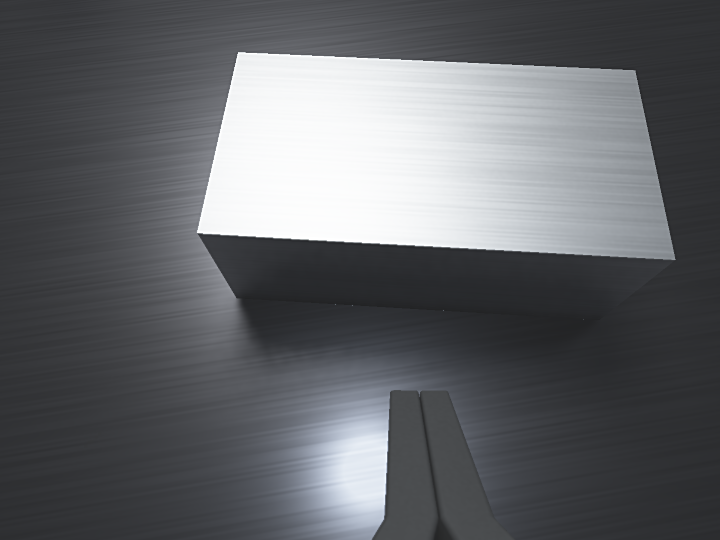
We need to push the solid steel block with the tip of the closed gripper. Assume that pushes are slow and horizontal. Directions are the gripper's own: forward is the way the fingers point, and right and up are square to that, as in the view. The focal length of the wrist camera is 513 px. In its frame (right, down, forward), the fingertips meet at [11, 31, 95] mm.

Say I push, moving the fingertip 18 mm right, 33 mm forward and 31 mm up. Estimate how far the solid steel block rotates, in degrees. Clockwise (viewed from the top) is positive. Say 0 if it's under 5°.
-30

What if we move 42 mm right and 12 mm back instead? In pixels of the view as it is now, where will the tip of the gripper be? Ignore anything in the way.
[682, 488]
